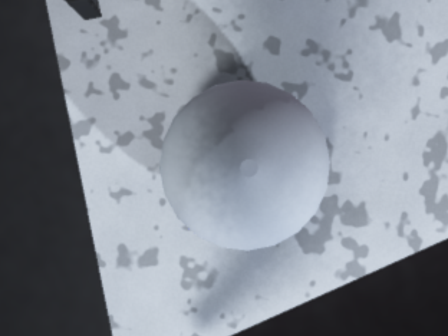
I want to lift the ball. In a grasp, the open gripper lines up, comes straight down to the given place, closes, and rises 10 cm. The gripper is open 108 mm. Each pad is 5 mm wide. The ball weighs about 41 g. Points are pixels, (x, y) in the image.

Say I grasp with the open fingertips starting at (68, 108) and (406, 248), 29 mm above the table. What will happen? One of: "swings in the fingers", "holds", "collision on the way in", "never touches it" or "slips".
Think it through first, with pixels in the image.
Way in: clear.
The fingers overlap it by 21 mm from their tips.
Width at the pads: 48 mm
Once gripped, the pads press on it about 10° from head-on.
Weight: about 41 g
Center of mass: (244, 164), 4 mm horizontally from the middle of where it's gripped
The pads can hold that.
Answer: holds
